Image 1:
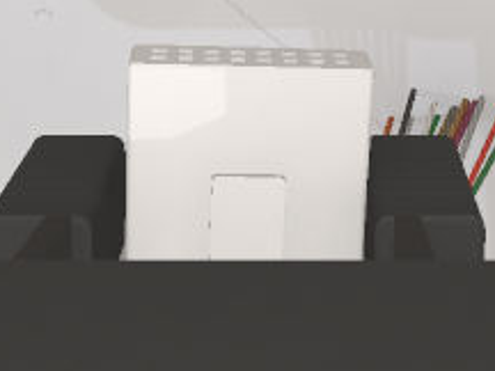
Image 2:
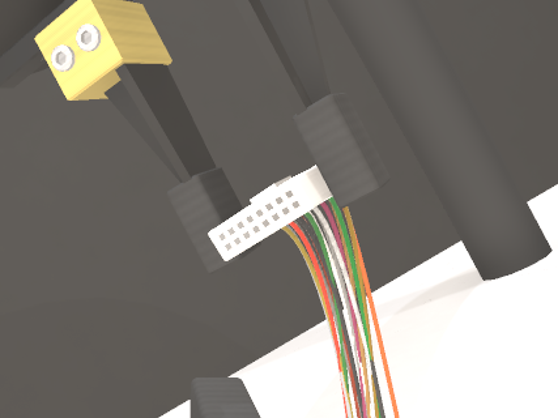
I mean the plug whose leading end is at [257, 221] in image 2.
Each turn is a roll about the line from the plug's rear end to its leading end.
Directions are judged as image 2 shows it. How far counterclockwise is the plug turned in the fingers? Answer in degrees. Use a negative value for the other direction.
4

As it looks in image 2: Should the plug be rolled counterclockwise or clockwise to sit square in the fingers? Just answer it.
Clockwise

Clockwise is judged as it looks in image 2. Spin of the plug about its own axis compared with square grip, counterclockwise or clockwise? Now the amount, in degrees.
4° counterclockwise
